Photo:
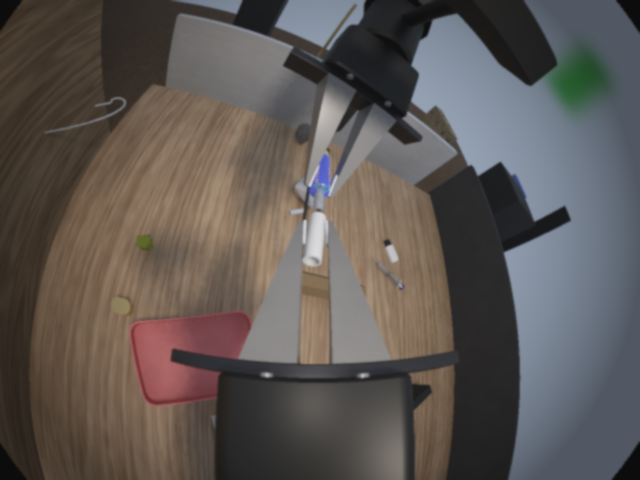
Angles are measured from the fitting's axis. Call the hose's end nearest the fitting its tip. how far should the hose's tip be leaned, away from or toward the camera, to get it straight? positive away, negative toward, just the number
-4°
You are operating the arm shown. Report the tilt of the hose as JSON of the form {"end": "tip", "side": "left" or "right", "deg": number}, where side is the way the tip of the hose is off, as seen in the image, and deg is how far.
{"end": "tip", "side": "right", "deg": 3}
